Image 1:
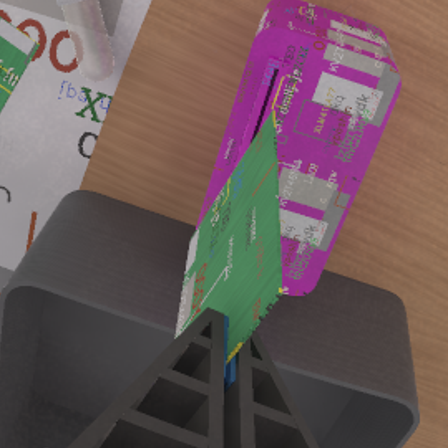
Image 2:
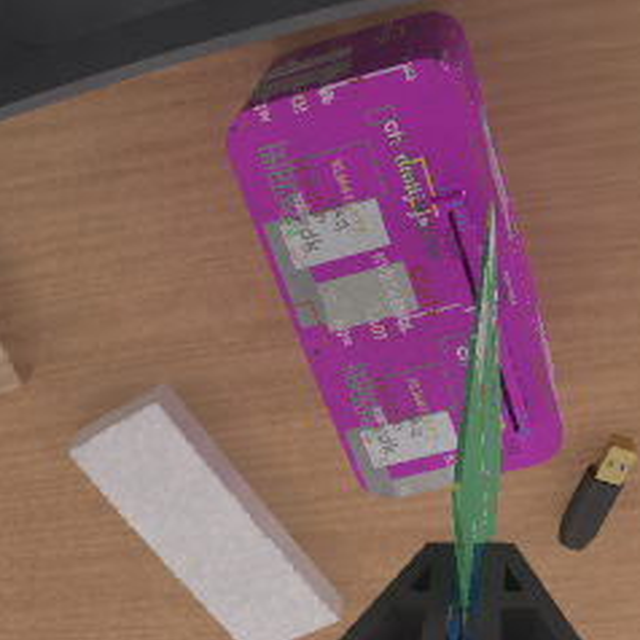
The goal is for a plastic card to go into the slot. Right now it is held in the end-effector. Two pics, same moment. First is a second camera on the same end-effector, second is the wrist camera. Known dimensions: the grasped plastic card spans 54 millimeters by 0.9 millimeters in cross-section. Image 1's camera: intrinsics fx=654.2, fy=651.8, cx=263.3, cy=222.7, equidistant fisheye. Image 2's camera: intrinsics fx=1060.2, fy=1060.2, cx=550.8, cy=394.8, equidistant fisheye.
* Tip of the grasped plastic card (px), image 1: [230, 178]
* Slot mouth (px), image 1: [252, 143]
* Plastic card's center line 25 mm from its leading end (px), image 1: [226, 221]
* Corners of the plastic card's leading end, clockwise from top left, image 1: [270, 112], [273, 114], [194, 236], [192, 235]
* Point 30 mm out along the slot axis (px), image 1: [241, 186]
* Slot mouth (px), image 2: [485, 327]
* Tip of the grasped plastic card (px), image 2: [495, 327]
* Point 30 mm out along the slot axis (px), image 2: [489, 403]
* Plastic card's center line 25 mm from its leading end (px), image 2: [489, 397]
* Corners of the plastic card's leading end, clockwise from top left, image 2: [489, 205], [494, 205], [501, 434], [497, 434]
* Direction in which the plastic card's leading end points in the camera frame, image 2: [0.00, -0.54, 0.84]
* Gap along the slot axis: 14.2 mm
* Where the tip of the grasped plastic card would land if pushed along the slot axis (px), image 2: [493, 294]
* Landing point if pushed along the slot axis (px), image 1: [235, 158]

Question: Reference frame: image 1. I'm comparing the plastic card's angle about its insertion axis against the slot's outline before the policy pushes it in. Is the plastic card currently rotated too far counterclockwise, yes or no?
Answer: No.

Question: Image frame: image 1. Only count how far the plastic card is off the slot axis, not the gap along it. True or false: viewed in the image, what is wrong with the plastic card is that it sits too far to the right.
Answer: False

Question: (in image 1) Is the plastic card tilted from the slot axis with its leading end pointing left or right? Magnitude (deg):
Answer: Left, 5°

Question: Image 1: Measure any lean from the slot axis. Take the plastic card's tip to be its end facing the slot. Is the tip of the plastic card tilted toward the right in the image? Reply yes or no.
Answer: no

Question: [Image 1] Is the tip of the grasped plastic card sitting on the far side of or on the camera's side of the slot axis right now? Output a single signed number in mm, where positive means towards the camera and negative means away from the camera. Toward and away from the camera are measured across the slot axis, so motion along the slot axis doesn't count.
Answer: -6.8

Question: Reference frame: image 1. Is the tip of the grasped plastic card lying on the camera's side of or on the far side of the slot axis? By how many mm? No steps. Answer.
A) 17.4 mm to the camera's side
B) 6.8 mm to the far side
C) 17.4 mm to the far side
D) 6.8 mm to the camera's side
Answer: B

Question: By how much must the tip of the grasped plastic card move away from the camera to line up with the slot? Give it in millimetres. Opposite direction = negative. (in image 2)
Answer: 7.6

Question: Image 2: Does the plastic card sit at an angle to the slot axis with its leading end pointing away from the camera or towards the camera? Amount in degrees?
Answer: Towards, 1°
